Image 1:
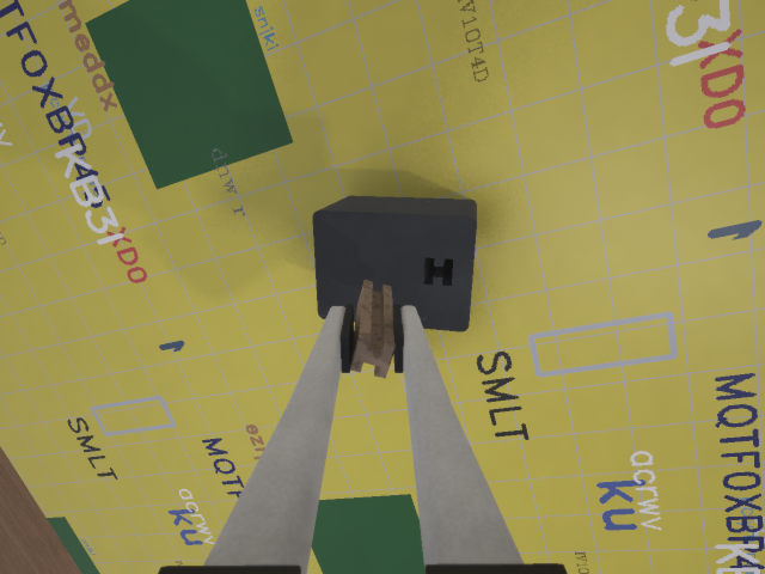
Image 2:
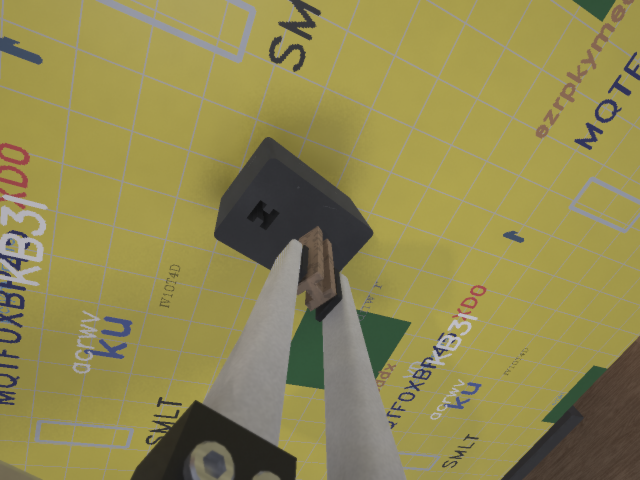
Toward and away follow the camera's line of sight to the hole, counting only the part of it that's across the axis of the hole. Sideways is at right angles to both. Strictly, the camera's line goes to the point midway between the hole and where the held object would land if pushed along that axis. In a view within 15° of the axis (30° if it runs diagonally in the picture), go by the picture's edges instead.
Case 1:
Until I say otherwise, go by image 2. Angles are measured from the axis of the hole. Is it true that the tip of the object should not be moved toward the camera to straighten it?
No
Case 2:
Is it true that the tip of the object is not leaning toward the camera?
Yes
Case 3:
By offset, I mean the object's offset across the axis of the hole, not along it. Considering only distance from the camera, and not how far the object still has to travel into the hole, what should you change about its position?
Move it closer to the camera
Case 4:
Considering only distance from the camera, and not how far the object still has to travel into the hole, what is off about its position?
It is too far from the camera
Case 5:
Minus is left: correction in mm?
-21.1 mm
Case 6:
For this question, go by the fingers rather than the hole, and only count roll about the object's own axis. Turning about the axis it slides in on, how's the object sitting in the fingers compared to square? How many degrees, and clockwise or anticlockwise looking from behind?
16 degrees clockwise
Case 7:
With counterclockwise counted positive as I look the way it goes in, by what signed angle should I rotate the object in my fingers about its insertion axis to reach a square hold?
16°
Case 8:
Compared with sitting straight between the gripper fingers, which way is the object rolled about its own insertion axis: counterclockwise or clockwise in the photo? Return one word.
clockwise
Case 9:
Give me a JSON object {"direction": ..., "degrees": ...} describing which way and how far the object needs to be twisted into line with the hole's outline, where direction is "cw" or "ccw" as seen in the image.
{"direction": "ccw", "degrees": 16}
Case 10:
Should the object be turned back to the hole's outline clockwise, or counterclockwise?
counterclockwise
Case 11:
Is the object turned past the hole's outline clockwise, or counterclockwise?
clockwise
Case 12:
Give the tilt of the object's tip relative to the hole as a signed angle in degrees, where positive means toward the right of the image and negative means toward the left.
+8°
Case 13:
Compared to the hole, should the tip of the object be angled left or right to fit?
Left.
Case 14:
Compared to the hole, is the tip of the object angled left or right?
Right.
